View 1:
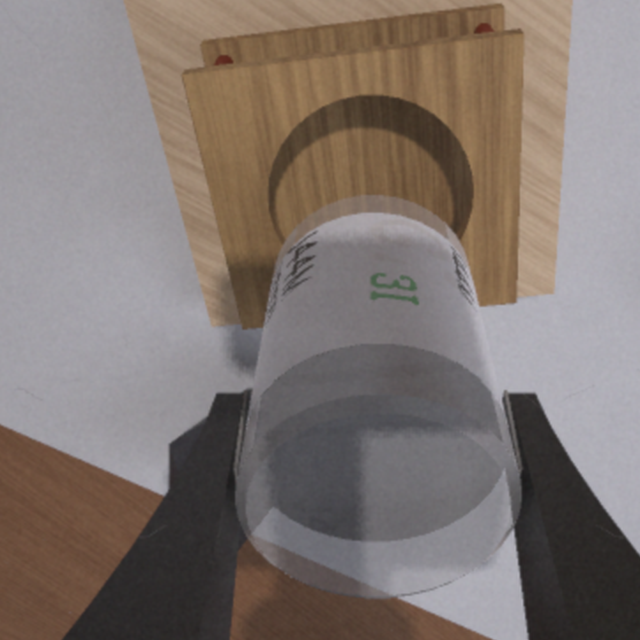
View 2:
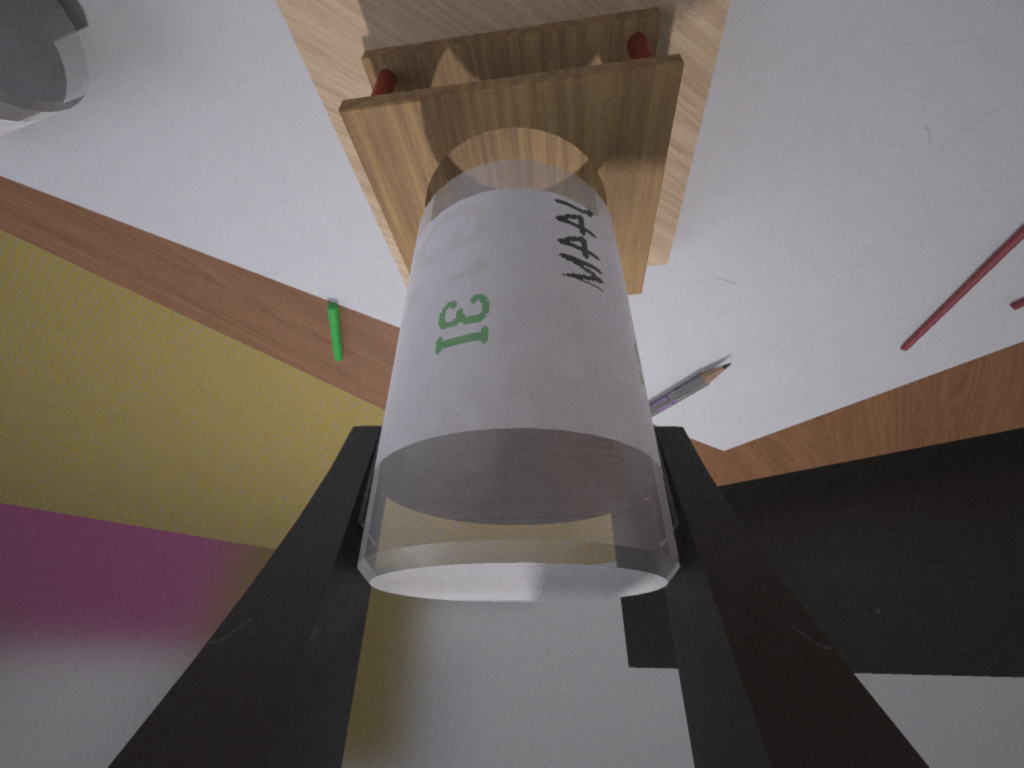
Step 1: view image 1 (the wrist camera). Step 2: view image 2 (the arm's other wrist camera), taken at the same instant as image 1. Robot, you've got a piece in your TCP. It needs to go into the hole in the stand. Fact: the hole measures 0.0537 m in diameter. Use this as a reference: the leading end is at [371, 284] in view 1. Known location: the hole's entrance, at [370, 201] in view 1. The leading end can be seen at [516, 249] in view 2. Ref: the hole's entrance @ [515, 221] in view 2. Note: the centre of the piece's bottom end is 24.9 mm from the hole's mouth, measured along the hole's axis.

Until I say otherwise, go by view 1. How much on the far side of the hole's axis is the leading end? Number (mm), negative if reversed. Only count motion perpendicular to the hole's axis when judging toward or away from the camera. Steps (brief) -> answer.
View 1: leading end at [371, 284], hole at [370, 201]
View 2: leading end at [516, 249], hole at [515, 221]
Let g be the gap along the axis, d the offset away from view 1's camera, and s the offset to the right in view 1
s ≈ -0.7 mm
In view 1 it looks 19.6 mm out along the axis: 0.4 g + 0.92 d = 19.6
In view 2 it looks 6.5 mm out along the axis: 0.6 g - 0.8 d + 0.05 s = 6.5
Solving: g = 24.9 mm, d = 10.5 mm
Final answer: +10.5

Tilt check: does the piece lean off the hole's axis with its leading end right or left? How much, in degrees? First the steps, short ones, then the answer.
Leading end at [371, 284]
50 mm back along its center line: [375, 415]
If it were straight, that would be at [376, 415]
The difference has a component of 1.5 px left
At about 5.22 px/mm, that's 1.5 / 5.22 = 0.3 mm
Its rear end leans asin(0.3 / 50) = 0° that way
Final answer: 0°

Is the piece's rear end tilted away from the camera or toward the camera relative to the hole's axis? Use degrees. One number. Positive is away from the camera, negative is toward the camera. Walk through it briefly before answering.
If it were straight, the piece would be seen about 30° from end-on
It's seen about 30° from end-on
Its rear end leans 30 - 30 = 0°
Final answer: 0

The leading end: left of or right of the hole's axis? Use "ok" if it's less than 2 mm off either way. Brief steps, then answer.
Leading end at [371, 284], hole at [370, 201]
Gap along the axis ≈ 24.9 mm
Pushed straight in, it lands at [369, 238]
Its miss has a component of 2.7 px left
Scale that way ≈ 3.77 px/mm
Offset = 2.7 / 3.77 = 0.7 mm
Final answer: ok

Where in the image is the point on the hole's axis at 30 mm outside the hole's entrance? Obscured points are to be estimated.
[373, 255]

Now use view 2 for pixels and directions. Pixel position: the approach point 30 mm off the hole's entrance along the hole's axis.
[515, 294]

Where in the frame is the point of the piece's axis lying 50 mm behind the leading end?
[517, 432]

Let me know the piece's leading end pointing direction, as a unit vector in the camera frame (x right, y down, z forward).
[0.00, -0.85, 0.53]

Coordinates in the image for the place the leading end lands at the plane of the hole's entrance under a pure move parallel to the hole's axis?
[516, 188]

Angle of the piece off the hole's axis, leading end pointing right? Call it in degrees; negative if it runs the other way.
0

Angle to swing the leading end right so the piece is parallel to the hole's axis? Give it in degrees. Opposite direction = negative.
0
